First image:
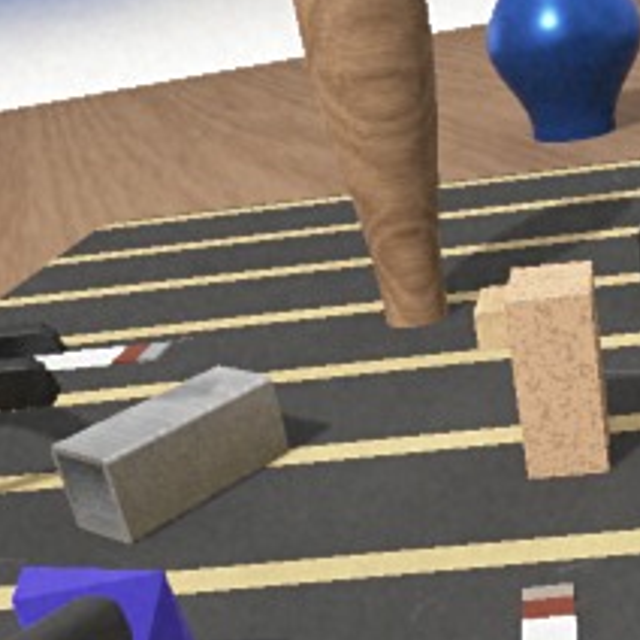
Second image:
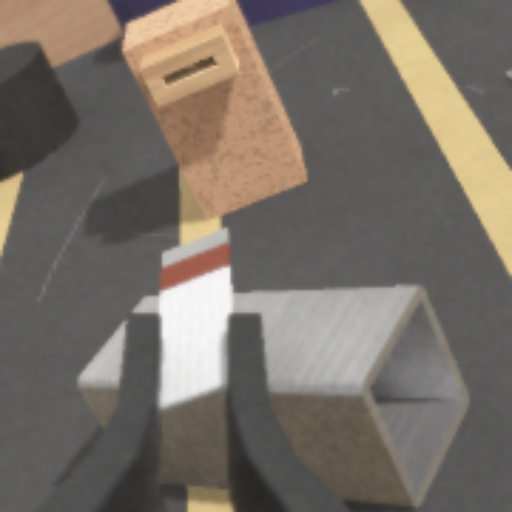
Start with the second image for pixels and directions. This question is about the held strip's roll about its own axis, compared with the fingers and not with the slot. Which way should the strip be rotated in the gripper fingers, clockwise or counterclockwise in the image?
Clockwise
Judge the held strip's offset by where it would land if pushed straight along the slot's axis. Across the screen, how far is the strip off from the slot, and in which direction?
1.3 mm to the right
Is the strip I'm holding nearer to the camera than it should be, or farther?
It's nearer than it should be.
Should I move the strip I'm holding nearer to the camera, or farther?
I should move it farther.
